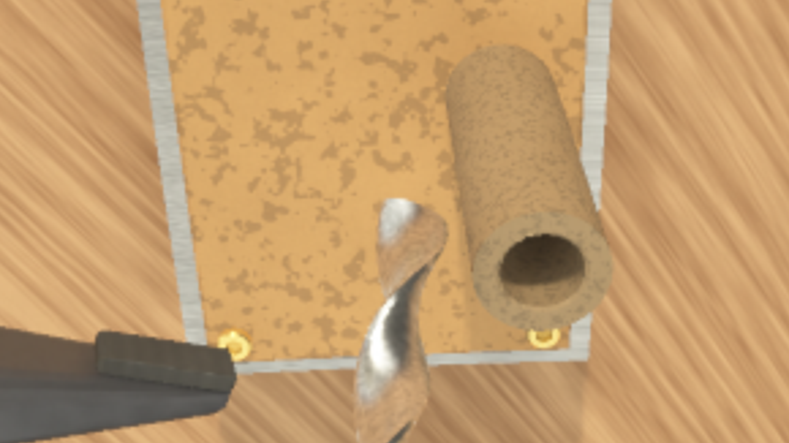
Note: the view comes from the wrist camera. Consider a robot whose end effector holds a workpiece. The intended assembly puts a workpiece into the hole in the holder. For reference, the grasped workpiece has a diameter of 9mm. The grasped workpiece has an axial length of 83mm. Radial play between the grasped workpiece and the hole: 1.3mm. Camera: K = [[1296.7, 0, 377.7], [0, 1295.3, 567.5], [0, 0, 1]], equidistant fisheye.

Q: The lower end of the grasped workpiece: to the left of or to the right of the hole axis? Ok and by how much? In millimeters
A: 15 mm left
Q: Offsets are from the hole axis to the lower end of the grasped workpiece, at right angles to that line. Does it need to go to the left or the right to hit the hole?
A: right
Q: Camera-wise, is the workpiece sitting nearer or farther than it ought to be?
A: nearer
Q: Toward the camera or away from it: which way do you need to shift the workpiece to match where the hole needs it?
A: Away
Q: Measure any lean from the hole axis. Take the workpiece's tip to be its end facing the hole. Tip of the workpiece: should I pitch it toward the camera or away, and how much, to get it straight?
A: Away, 19°
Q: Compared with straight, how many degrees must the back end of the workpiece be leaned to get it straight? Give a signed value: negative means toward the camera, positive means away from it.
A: -19°
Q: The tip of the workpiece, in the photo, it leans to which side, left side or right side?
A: right
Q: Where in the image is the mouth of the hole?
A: (543, 273)
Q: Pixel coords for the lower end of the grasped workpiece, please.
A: (415, 213)
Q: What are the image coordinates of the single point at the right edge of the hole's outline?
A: (585, 266)
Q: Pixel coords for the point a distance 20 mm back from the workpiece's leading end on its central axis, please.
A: (397, 343)
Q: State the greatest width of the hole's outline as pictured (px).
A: 87
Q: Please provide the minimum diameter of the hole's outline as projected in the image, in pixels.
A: 72
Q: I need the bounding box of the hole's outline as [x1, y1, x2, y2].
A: [500, 236, 586, 308]
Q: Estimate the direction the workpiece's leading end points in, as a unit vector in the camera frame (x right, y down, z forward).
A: [0.12, -0.91, 0.40]
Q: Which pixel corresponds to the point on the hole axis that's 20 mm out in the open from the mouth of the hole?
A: (563, 361)
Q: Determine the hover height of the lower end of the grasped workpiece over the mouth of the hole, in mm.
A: 1
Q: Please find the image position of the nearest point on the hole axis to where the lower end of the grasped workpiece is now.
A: (544, 279)
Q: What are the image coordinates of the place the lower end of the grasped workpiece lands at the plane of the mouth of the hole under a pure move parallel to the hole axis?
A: (414, 208)
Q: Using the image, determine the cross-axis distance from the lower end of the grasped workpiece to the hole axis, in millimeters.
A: 20
